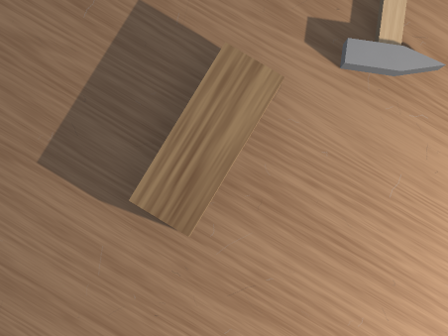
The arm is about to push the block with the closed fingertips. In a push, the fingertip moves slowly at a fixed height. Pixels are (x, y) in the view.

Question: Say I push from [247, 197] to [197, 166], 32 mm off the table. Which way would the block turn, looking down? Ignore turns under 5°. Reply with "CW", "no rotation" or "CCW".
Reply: CW
